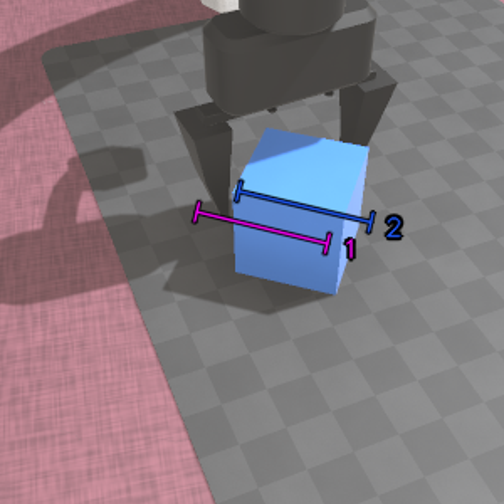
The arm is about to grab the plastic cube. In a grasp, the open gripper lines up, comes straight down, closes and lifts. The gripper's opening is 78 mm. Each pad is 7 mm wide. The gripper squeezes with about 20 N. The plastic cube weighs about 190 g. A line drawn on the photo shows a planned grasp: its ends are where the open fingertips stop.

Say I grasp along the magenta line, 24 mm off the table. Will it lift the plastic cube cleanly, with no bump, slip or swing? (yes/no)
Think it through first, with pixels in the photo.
Open fingertips: (196, 211) and (327, 243)
Way in: a finger hits the plastic cube at (330, 198).
Answer: no
